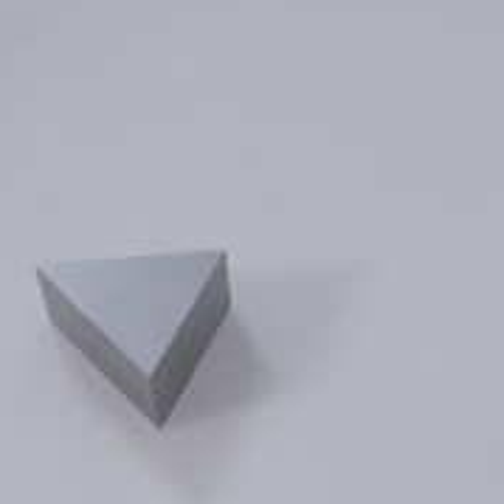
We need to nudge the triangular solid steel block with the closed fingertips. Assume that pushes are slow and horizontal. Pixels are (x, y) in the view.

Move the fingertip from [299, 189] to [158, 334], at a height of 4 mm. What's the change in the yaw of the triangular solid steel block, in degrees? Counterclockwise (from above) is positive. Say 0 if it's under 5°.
-43
